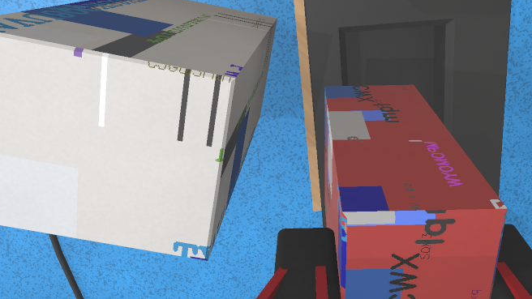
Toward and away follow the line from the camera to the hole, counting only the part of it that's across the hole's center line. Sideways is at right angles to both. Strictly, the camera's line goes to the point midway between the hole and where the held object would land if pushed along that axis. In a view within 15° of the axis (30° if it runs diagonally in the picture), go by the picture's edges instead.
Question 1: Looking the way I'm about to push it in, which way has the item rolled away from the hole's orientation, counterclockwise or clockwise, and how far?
Clockwise, 4°.
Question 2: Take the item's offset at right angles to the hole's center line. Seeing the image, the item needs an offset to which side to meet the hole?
The right
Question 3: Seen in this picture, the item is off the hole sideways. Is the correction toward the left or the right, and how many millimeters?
Toward the right, 13.8 mm
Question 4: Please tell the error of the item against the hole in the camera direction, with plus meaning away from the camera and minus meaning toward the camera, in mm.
+3.3 mm
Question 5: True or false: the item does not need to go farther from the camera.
True
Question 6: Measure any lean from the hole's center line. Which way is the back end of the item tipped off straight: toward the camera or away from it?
The back end is tipped away from the camera.
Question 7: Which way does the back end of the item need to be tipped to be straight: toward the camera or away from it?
The back end needs to be tipped toward the camera.
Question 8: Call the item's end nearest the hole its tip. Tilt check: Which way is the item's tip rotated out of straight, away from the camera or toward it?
The tip is rotated 3° toward the camera.
